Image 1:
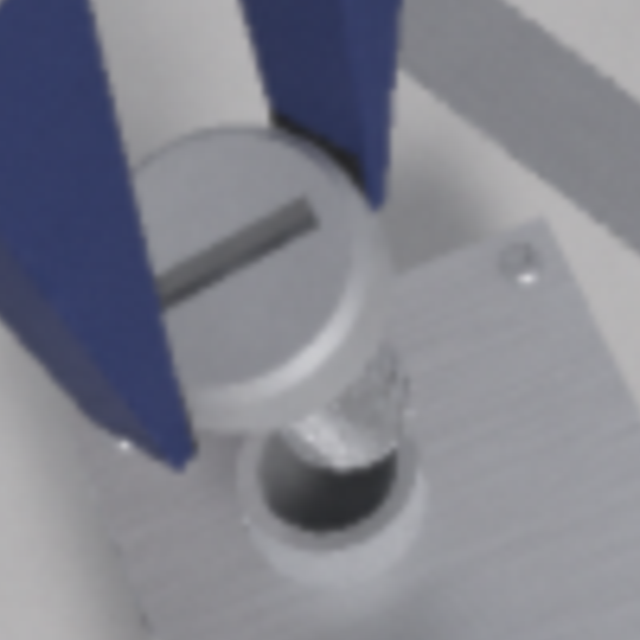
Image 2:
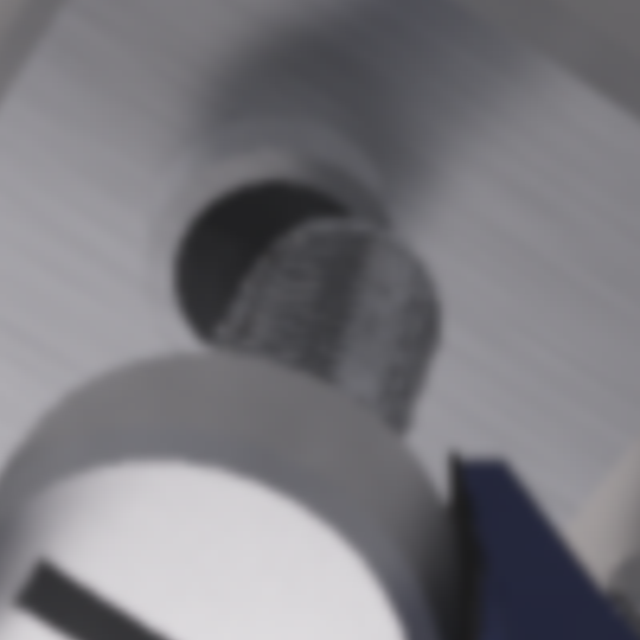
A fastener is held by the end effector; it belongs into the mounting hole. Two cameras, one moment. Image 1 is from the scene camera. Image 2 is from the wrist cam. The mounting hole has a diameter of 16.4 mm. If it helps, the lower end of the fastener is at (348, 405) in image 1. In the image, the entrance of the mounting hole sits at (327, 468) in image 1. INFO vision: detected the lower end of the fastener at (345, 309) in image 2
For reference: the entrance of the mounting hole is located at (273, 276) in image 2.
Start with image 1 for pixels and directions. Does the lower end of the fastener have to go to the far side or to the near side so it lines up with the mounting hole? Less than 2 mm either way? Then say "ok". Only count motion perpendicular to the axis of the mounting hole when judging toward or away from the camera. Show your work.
Image 1: tip at (348, 405), mounting hole at (327, 468)
Image 2: tip at (345, 309), mounting hole at (273, 276)
Let g be the gap along the axis, d the offset away from image 1's camera, and s the offset to the right in image 1
s ≈ 4.2 mm
In image 1 it looks 6.3 mm out along the axis: 0.44 g + 0.9 d - 0.01 s = 6.3
In image 2 it looks 3.1 mm out along the axis: 0.34 g - 0.64 d + 0.69 s = 3.1
Solving: g = 7.2 mm, d = 3.5 mm
Answer: near side
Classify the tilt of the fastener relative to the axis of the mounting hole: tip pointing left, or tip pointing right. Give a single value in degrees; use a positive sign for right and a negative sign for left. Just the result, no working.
9
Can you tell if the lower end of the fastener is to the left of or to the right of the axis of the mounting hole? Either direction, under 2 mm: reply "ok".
right
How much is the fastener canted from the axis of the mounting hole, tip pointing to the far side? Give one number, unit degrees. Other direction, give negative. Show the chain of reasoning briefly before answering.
Tip at (348, 405)
50 mm back along its center line: (244, 283)
If it were straight, that would be at (297, 196)
The difference has a component of 65.2 px to the near side
At about 8.24 px/mm, that's 65.2 / 8.24 = 7.9 mm
Its rear end leans asin(7.9 / 50) = 9° that way, so its tip points to the far side
Answer: 9
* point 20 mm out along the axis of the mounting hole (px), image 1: (307, 391)
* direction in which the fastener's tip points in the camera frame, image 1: [0.09, 0.38, 0.92]
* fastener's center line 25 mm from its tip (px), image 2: (286, 439)
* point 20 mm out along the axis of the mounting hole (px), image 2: (280, 368)
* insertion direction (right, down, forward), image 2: [0.02, -0.43, 0.90]
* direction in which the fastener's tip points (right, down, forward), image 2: [0.24, -0.43, 0.87]
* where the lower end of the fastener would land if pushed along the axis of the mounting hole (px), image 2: (340, 278)
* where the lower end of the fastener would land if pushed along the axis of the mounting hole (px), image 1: (355, 432)
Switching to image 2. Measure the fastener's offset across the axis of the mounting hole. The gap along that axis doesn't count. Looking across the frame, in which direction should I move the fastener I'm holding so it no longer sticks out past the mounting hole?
To the left.
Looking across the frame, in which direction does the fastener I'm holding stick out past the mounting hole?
To the right.
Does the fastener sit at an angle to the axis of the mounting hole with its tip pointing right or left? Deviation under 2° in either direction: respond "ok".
right
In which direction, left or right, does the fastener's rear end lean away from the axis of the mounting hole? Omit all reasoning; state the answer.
left
